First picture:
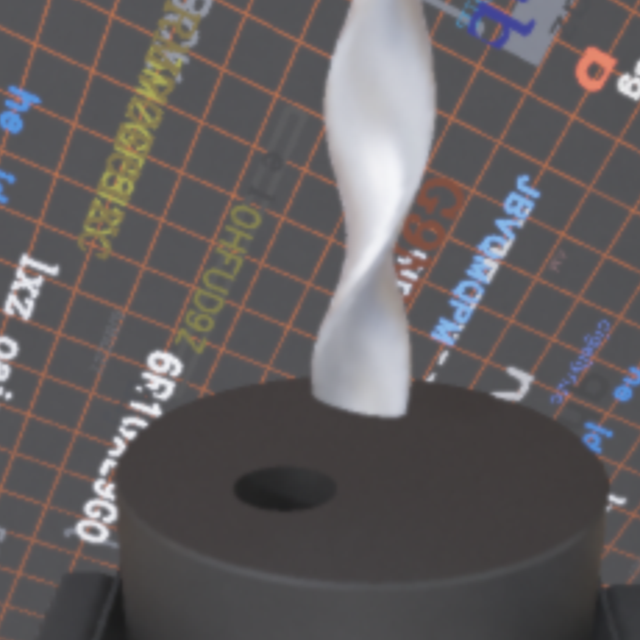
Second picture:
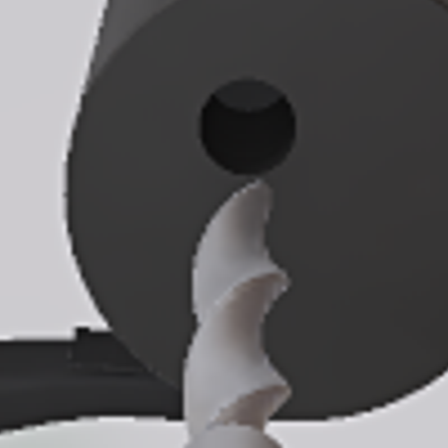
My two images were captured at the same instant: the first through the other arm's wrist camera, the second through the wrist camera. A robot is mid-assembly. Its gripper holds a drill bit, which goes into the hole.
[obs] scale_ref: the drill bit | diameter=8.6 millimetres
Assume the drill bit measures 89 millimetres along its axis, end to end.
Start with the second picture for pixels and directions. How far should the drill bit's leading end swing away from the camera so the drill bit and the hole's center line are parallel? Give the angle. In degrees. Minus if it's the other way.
2.8
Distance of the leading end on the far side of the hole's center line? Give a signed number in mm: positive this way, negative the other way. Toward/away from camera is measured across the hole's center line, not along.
6.4
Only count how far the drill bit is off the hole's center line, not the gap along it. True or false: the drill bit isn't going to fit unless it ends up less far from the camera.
True
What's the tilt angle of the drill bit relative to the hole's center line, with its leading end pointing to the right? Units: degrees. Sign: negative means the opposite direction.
0.5
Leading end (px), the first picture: x=358, y=402
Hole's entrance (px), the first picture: x=285, y=488
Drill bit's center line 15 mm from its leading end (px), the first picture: x=371, y=228
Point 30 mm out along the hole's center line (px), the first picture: x=280, y=137
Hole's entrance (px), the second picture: x=247, y=127
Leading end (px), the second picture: x=243, y=222
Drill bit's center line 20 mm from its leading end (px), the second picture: x=240, y=310
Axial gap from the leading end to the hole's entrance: 8.2 mm
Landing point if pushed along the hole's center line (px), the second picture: x=244, y=194
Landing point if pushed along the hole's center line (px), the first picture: x=357, y=489
